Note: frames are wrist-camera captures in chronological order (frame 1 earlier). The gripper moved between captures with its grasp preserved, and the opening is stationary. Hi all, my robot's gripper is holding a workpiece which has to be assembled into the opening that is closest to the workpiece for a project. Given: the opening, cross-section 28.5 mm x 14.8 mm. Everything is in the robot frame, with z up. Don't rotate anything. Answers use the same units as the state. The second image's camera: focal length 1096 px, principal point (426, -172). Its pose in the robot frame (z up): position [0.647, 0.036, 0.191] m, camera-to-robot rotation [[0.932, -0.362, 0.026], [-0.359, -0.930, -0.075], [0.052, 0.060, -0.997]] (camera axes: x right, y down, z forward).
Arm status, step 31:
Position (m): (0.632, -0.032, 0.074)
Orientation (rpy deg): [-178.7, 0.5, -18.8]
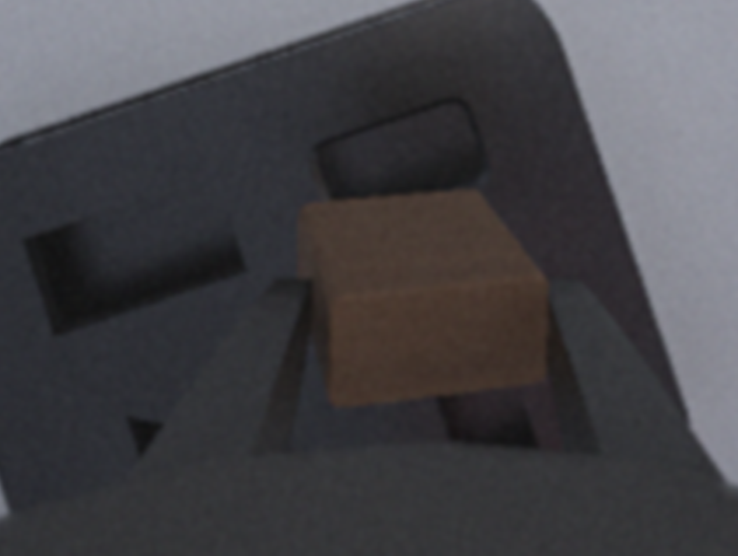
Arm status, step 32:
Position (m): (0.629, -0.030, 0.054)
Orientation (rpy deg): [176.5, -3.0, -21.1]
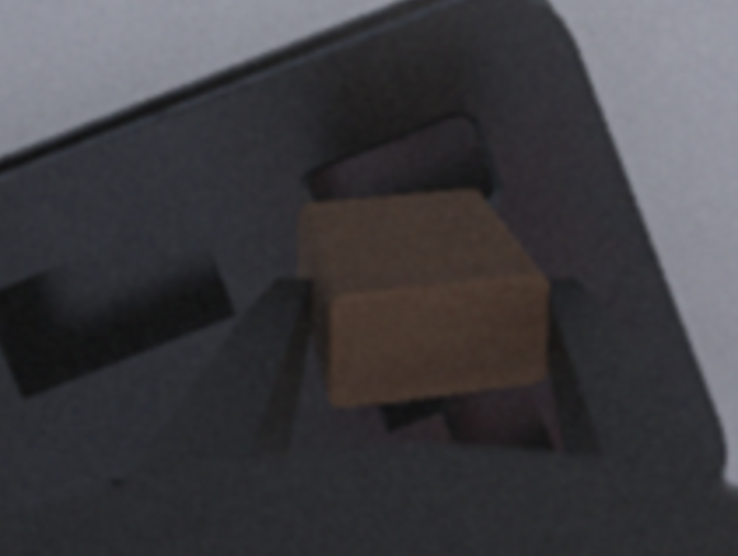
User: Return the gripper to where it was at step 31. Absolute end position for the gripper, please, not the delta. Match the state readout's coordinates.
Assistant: (0.632, -0.032, 0.074)
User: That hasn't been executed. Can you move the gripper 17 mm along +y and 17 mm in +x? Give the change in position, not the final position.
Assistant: (0.017, 0.017, 0.000)
